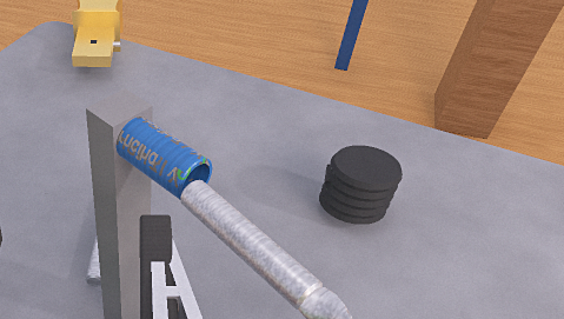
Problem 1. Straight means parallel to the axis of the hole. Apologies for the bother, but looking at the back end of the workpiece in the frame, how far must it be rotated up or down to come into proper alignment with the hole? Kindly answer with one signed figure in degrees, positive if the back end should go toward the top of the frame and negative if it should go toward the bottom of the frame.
+5°
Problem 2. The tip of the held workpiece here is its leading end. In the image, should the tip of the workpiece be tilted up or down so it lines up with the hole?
down
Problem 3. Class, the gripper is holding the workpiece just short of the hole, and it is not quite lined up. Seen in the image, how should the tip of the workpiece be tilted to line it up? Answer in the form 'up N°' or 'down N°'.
down 5°
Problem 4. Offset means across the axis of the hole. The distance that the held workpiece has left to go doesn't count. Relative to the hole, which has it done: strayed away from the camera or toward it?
toward
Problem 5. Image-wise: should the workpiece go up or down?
Up
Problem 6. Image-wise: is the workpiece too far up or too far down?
Too far down
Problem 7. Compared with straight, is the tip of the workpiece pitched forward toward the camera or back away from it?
The tip is pitched back away from the camera.
